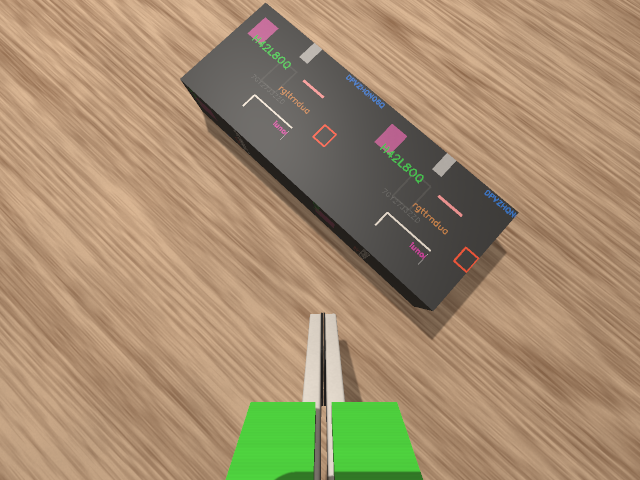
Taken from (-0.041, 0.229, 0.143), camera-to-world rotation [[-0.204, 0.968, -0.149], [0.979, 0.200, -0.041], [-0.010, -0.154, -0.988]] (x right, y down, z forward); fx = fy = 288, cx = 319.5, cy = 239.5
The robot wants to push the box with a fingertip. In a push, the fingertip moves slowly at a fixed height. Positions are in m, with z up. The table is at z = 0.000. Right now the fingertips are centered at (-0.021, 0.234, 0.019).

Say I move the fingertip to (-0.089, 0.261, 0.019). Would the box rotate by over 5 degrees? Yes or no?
Yes
